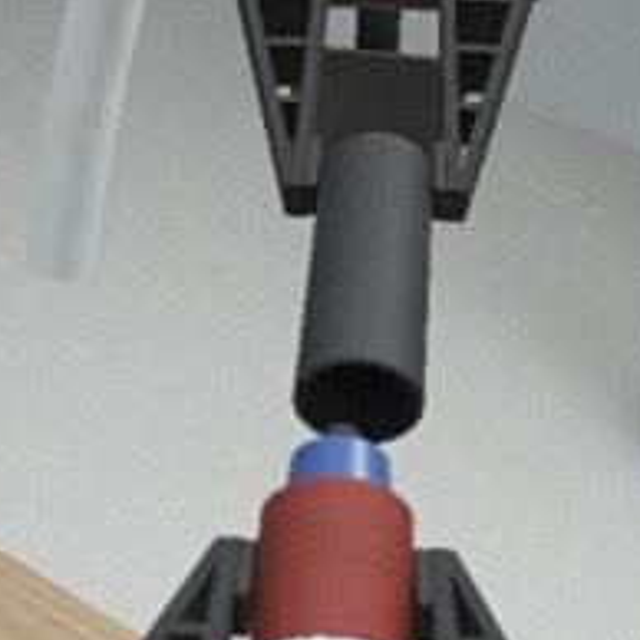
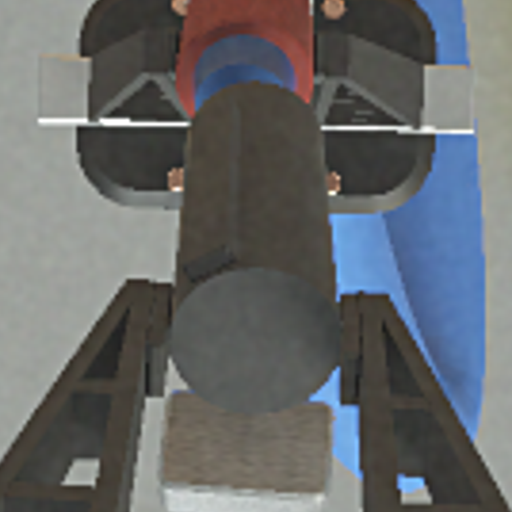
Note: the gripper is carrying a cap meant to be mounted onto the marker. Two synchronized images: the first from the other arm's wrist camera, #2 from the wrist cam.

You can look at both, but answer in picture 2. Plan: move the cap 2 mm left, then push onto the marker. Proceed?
No. Tilt the cap's tail end 4 degrees to the far side, pivoting on its leading end. Then make that move, and guide it straight on.
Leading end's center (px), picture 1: [358, 404]
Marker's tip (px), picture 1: [341, 433]
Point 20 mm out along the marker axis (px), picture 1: [347, 326]
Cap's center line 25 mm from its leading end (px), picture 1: [368, 285]
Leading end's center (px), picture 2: [254, 142]
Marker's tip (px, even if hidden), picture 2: [240, 124]
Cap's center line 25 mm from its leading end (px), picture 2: [255, 226]
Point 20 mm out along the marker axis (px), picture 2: [235, 194]
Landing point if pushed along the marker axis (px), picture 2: [255, 126]
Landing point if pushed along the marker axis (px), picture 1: [356, 433]
